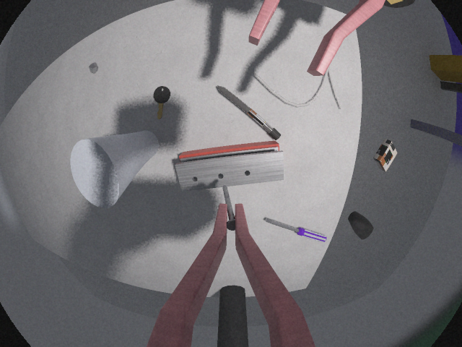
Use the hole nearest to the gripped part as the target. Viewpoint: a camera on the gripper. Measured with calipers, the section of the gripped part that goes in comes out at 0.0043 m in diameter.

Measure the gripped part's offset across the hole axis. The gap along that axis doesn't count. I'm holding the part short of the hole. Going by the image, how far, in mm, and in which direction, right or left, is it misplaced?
5 mm, right

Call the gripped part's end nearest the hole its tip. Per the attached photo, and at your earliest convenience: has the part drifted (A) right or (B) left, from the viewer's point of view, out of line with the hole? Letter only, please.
A

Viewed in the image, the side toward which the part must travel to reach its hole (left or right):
Left

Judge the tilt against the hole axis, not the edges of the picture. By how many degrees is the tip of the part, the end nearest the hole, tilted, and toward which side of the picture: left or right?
8° to the left

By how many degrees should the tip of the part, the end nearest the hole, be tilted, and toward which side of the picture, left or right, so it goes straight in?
8° to the right
